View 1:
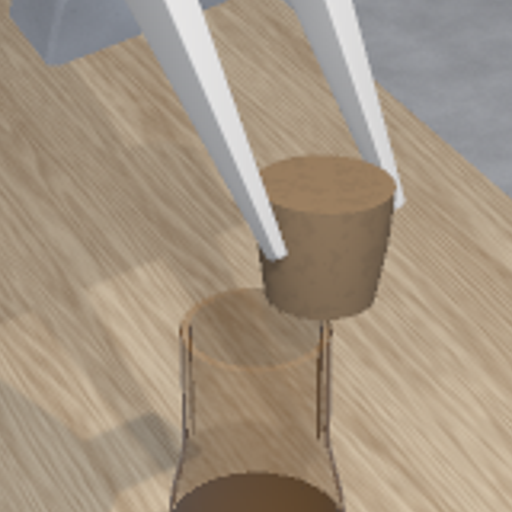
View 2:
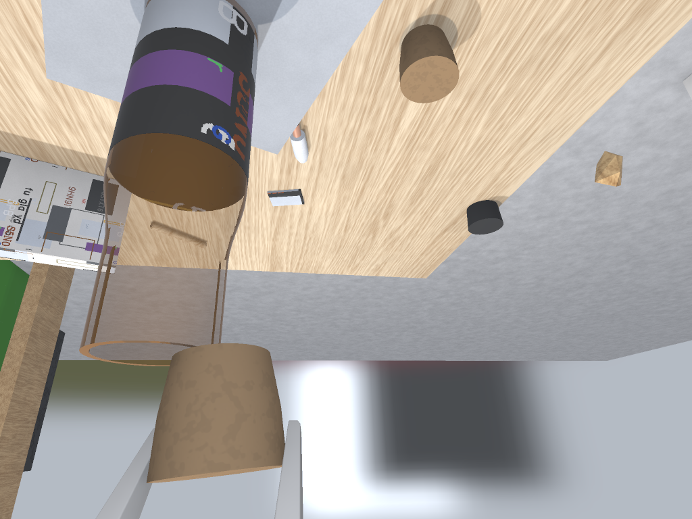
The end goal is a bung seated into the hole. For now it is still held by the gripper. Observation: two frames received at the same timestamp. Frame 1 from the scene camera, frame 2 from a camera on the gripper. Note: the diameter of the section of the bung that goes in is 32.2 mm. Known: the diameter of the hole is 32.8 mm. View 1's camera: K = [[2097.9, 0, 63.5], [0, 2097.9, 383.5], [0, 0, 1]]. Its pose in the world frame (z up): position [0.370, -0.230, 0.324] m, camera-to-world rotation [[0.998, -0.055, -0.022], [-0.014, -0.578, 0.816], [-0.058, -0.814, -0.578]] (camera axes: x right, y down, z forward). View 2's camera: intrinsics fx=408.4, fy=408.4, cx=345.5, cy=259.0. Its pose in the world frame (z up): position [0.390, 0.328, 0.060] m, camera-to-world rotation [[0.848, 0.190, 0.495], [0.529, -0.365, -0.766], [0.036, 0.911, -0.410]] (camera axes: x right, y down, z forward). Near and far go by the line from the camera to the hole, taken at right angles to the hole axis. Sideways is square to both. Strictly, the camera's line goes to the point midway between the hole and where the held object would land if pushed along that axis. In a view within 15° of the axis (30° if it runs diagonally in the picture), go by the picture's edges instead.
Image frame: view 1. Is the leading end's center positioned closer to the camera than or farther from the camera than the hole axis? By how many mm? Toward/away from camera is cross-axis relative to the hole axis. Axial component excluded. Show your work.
View 1: leading end at (319, 294), hole at (255, 328)
View 2: leading end at (222, 357), hole at (153, 355)
Let g be the gap along the axis, d the offset away from view 1's camera, and s the offset to the right in view 1
s ≈ 15.7 mm
In view 1 it looks 8.4 mm out along the axis: 0.83 g + 0.56 d - 0.01 s = 8.4
In view 2 it looks -0.2 mm out along the axis: 0.98 g - 0.18 d + 0.04 s = -0.2
Solving: g = 1.5 mm, d = 13.0 mm
Answer: farther, 13.0 mm

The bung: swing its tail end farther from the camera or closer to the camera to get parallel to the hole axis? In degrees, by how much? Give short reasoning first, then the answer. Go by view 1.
If it were straight, the bung would be seen about 57° from end-on
It's seen about 63° from end-on
Its tail end leans 63 - 57 = 6° farther from the camera, so its leading end points closer to the camera
Answer: closer, 6°

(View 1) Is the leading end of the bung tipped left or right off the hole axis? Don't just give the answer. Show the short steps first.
Leading end at (319, 294)
30 mm back along its center line: (325, 184)
If it were straight, that would be at (321, 189)
The difference has a component of 3.7 px right
At about 4.18 px/mm, that's 3.7 / 4.18 = 0.9 mm
Its tail end leans asin(0.9 / 30) = 2° that way, so its leading end points left
Answer: left
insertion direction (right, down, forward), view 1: [0.06, 0.81, 0.58]
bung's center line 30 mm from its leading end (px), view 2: (220, 473)
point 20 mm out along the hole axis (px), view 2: (141, 429)
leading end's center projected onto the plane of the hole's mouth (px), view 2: (223, 352)
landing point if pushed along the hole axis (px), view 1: (319, 299)

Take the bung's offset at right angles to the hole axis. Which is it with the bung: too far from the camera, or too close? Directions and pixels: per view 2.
Too close to the camera, 7.9 mm.
